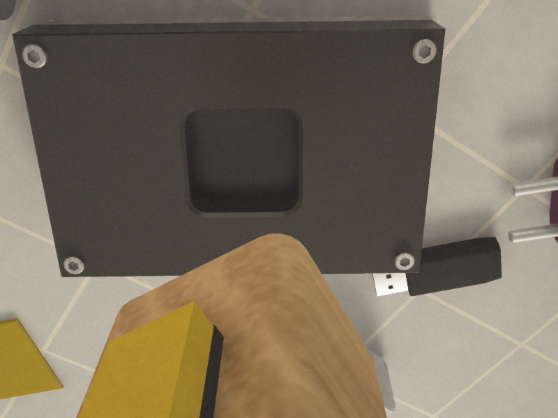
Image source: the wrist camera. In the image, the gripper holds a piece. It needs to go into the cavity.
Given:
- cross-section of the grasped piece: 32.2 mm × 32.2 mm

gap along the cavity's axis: 90 mm
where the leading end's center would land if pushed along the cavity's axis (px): x=260, y=148
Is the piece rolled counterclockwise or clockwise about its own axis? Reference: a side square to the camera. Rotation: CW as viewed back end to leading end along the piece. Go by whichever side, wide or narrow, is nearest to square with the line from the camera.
counterclockwise
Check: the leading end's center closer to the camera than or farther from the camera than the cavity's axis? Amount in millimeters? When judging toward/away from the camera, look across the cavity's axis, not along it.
closer, 5 mm
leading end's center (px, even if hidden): x=248, y=345
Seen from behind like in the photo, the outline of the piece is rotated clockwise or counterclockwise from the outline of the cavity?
counterclockwise
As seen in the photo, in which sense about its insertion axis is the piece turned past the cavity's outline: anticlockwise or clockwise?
anticlockwise
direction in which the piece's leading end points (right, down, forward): [0.00, -0.45, 0.89]
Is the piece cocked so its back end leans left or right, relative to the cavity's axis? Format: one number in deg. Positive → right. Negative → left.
0
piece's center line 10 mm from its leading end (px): x=245, y=389
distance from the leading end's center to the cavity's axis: 7 mm
